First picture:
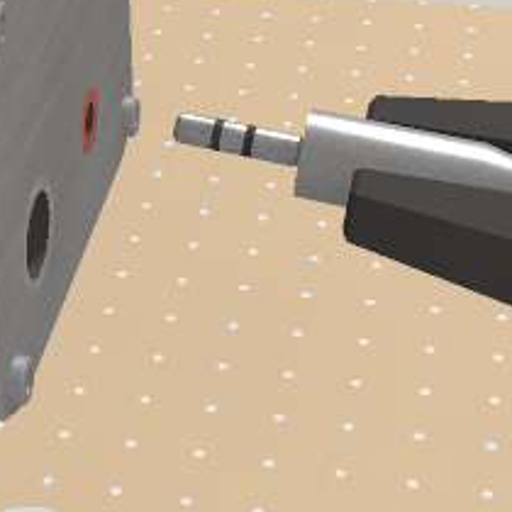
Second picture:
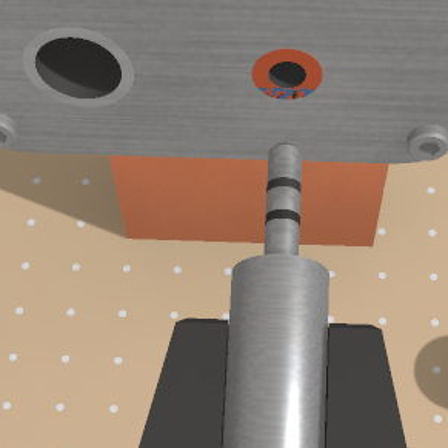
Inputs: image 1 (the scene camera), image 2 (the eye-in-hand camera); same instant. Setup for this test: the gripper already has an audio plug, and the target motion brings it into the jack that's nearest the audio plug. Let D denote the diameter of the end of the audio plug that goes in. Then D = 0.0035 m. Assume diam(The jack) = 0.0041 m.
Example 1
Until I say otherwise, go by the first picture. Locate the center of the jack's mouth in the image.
[89, 120]

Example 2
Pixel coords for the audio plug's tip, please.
[175, 126]

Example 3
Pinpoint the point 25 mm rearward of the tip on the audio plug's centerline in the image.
[404, 173]

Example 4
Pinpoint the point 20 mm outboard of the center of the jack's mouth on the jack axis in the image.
[268, 137]

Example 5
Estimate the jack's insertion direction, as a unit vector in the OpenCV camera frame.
[-0.95, -0.08, 0.31]

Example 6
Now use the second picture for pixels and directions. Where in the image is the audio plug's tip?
[285, 148]

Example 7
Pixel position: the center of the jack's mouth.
[287, 74]

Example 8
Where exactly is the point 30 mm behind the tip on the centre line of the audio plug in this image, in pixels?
[274, 428]

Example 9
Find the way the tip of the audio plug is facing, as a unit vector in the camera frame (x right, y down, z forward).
[0.05, -0.97, 0.22]

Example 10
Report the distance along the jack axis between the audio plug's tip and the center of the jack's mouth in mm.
9.8 mm

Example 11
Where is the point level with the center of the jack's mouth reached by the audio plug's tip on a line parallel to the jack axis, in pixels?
[288, 73]

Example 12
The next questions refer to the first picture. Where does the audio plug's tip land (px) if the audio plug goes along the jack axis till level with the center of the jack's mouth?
[89, 118]

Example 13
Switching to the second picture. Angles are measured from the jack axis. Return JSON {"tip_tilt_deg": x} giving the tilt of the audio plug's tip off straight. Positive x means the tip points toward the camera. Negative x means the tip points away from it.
{"tip_tilt_deg": 7}

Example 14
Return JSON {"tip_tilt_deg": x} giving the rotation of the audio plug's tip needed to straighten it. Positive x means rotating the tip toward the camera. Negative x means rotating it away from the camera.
{"tip_tilt_deg": -7}
